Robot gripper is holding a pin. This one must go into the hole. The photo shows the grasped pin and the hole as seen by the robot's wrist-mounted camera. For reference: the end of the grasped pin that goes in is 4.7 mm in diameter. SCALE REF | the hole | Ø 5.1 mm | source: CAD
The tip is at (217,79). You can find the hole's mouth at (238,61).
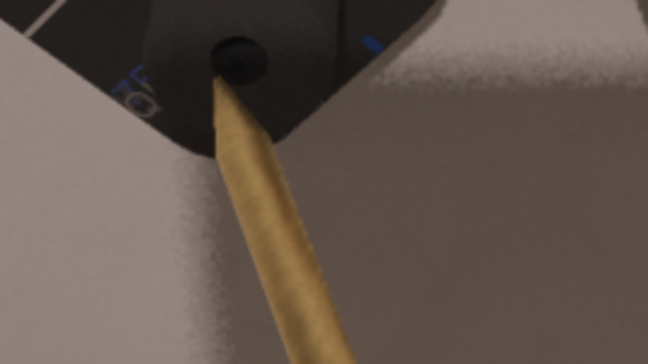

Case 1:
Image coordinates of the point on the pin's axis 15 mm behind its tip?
(275,232)

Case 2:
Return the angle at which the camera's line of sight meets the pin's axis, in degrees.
59

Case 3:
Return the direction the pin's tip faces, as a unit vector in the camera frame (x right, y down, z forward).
[-0.36, -0.74, 0.57]

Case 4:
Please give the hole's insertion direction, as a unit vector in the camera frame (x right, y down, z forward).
[0.00, -0.49, 0.87]

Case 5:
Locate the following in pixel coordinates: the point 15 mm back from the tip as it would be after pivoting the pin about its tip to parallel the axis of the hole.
(200,194)

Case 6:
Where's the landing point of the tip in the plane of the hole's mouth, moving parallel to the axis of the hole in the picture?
(220,61)

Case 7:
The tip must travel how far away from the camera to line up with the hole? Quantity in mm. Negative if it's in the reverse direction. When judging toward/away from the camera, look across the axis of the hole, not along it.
0

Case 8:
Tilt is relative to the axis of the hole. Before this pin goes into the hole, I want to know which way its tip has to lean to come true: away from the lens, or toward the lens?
Away from the lens

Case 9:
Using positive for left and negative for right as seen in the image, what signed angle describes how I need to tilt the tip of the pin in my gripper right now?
-25°

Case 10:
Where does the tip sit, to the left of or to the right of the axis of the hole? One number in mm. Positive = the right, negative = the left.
-2
